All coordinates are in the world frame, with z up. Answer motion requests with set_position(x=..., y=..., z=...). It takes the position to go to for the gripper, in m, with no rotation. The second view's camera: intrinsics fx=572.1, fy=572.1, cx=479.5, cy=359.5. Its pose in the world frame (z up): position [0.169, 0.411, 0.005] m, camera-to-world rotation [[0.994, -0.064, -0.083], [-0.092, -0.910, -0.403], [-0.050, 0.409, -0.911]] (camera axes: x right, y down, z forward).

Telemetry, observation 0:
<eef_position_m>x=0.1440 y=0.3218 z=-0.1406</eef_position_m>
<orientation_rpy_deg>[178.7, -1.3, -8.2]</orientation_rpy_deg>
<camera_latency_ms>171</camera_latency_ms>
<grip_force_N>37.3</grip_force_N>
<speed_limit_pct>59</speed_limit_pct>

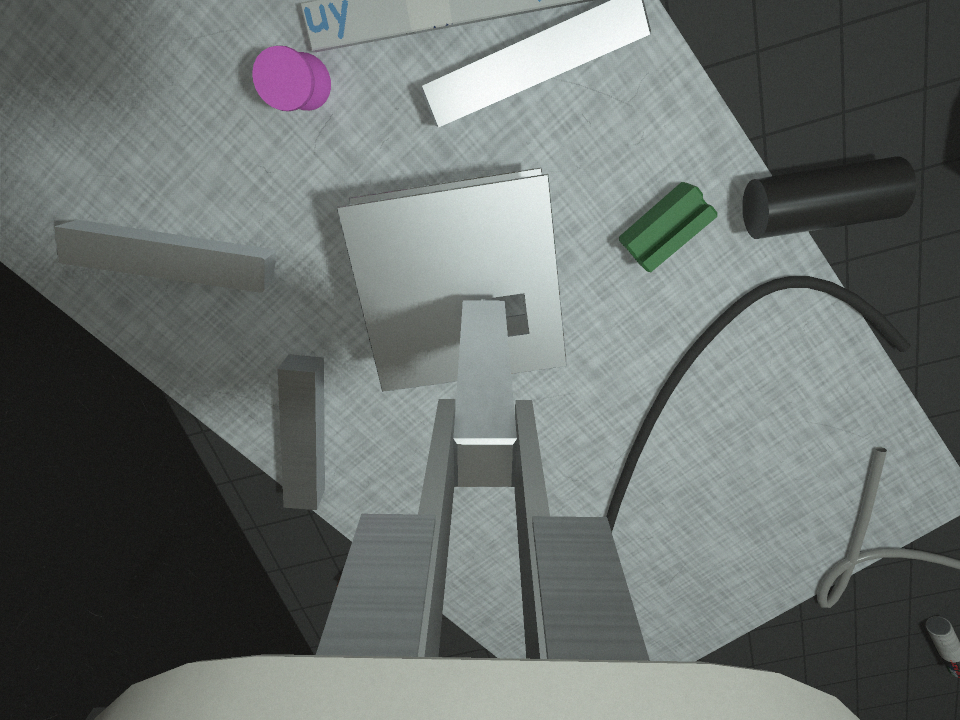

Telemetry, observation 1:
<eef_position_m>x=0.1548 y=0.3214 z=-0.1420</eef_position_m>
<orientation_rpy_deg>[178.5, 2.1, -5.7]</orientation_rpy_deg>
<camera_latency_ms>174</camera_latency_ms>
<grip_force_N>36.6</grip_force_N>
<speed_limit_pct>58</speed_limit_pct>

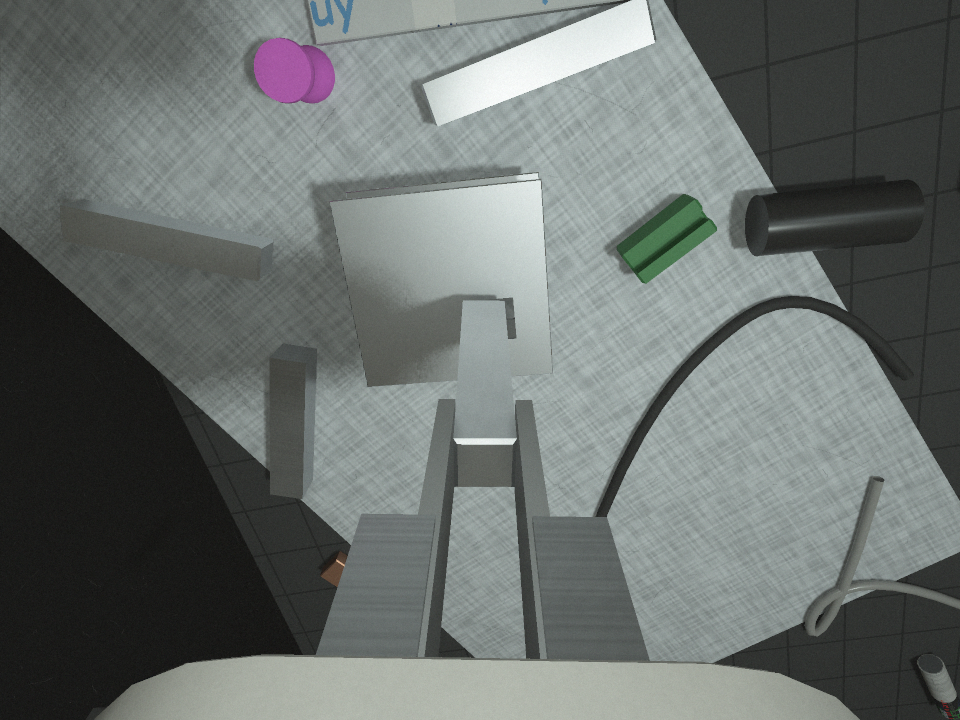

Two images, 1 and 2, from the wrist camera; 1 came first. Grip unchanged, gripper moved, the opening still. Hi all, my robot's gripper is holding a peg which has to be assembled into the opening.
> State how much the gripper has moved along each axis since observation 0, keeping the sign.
x=0.0108 y=-0.0004 z=-0.0014

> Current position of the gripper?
x=0.1548 y=0.3214 z=-0.1420

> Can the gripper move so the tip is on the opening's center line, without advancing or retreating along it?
set_position(x=0.1583, y=0.3178, z=-0.1420)
